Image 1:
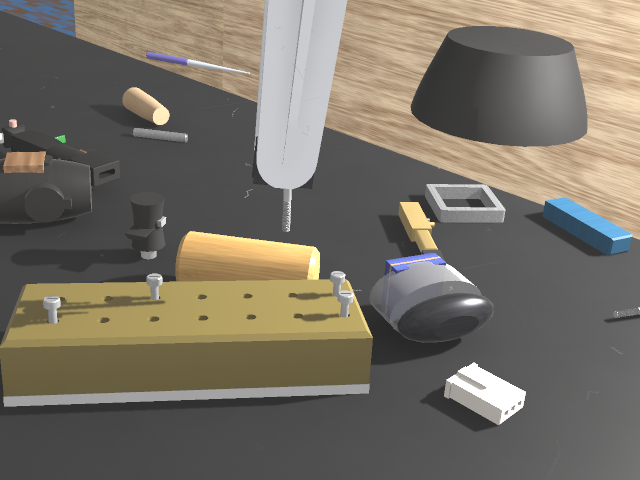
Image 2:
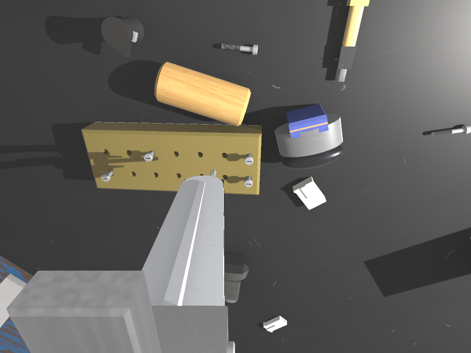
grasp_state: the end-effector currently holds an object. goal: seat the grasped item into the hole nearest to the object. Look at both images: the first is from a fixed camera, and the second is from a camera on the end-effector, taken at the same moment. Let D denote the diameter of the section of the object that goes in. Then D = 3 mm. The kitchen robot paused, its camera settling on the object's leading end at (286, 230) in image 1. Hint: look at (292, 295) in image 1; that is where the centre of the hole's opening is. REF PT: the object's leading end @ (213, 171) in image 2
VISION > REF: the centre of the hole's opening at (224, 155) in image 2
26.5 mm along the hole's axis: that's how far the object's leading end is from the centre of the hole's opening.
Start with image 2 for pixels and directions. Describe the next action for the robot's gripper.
Shift the object 3 mm to the right. Then slide it straight in.

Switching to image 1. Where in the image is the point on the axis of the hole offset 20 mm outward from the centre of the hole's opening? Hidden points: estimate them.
(294, 247)

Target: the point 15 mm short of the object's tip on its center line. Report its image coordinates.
(287, 192)

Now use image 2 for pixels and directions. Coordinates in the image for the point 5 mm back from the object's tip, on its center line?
(212, 174)

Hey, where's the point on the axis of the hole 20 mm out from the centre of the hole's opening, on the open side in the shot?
(220, 167)

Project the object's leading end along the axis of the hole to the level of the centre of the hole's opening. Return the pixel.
(219, 154)

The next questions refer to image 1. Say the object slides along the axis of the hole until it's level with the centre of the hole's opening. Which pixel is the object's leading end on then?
(283, 294)
